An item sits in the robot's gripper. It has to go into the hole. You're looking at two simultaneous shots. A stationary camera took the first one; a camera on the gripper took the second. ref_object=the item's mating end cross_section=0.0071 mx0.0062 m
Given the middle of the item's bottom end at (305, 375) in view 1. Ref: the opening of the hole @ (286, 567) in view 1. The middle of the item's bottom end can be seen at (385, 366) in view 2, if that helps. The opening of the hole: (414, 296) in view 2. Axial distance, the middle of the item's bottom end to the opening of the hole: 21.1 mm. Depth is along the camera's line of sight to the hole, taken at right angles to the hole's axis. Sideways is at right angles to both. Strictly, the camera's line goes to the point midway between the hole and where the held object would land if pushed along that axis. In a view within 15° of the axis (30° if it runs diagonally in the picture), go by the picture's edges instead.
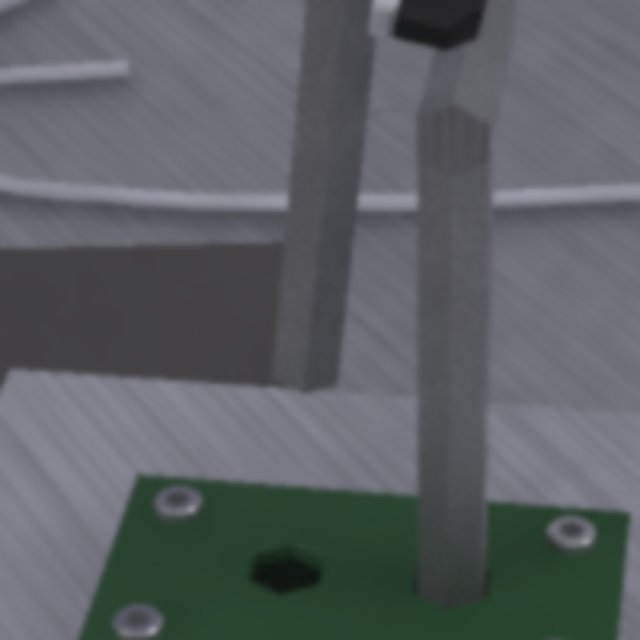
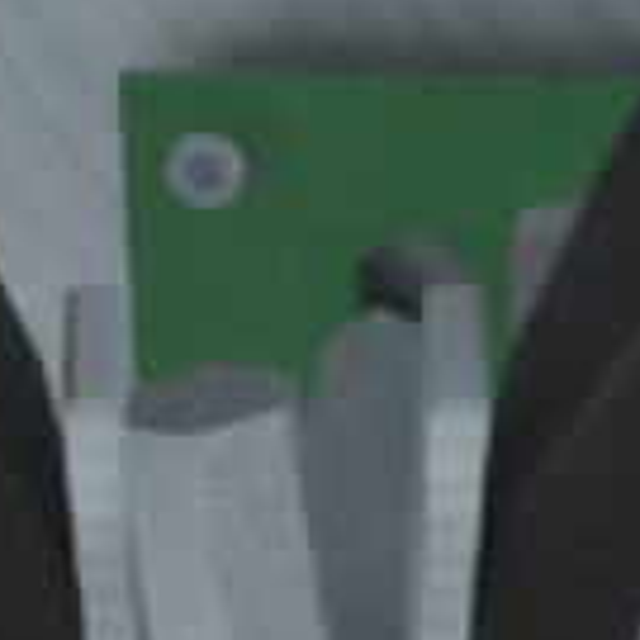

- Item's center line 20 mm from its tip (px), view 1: (323, 193)
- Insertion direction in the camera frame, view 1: [0.04, 0.79, 0.61]
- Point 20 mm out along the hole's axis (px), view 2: (356, 409)
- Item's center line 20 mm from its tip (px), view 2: (361, 507)
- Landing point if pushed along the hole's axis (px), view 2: (444, 249)
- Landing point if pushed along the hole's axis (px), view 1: (310, 550)

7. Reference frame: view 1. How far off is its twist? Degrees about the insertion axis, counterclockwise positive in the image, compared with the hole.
+7

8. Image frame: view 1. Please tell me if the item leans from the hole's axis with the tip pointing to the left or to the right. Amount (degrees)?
6° left

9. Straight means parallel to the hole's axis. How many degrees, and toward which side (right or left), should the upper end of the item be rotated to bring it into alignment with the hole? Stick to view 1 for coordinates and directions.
6° to the left

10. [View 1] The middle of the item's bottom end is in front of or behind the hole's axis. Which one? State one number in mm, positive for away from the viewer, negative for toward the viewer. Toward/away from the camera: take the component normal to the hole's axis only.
2.6

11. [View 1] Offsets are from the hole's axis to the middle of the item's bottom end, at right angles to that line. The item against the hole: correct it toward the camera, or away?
toward the camera

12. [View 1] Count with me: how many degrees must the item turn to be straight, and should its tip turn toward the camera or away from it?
2 degrees, toward the camera.

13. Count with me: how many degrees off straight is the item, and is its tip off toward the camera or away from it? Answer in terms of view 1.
2 degrees, away from the camera.
